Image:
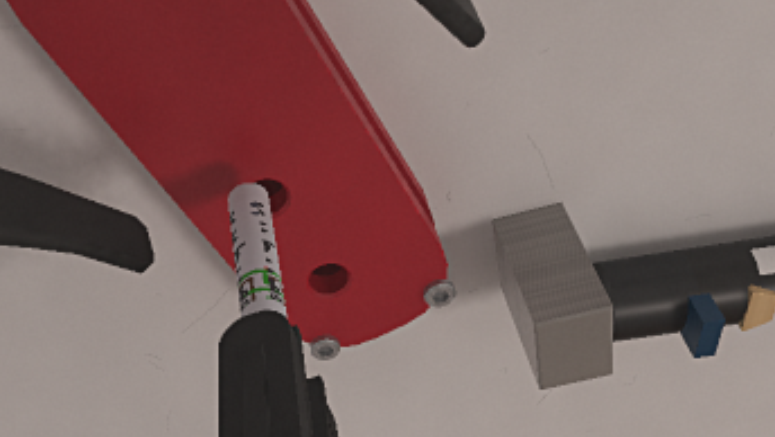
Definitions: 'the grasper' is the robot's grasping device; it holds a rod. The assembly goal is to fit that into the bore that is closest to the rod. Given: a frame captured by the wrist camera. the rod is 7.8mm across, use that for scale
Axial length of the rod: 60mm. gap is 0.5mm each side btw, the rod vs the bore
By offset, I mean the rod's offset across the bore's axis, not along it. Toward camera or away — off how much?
7.0 mm toward the camera.

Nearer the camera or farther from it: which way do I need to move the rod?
Farther from it.

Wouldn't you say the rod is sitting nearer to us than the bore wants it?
Yes

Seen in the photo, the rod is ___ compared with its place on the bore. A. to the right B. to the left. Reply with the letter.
B

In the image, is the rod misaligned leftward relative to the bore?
Yes

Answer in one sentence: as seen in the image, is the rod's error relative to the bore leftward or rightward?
Its error is leftward.

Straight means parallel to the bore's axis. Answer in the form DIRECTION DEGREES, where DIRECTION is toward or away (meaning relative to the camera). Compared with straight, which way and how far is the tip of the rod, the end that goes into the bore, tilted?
toward 5
